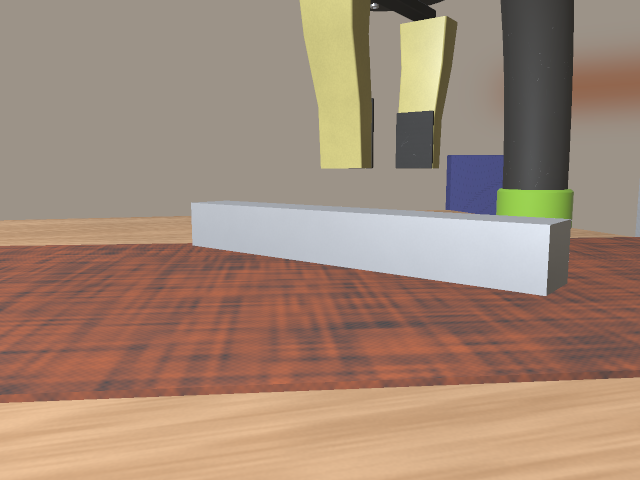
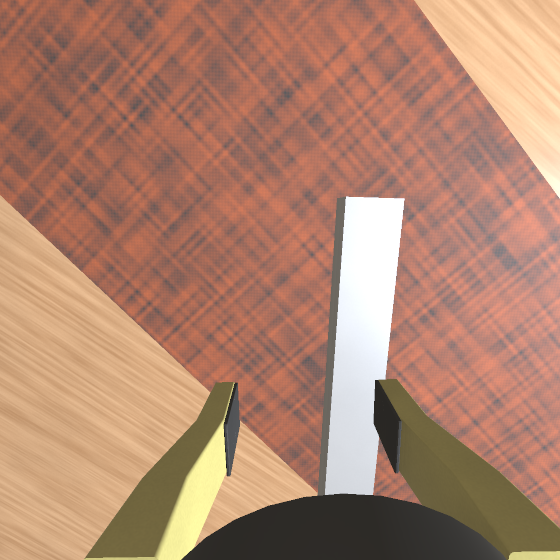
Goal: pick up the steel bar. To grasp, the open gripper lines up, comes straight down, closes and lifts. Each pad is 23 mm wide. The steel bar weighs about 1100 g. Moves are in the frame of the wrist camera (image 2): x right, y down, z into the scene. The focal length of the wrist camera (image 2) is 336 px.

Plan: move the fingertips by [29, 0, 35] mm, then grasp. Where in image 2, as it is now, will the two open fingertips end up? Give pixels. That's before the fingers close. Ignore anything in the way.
[297, 381] and [407, 379]

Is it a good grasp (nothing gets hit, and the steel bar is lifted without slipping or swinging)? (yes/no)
yes

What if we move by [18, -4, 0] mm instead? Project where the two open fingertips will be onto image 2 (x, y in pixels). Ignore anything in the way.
[276, 396] and [411, 393]

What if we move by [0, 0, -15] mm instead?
[234, 417] and [384, 414]
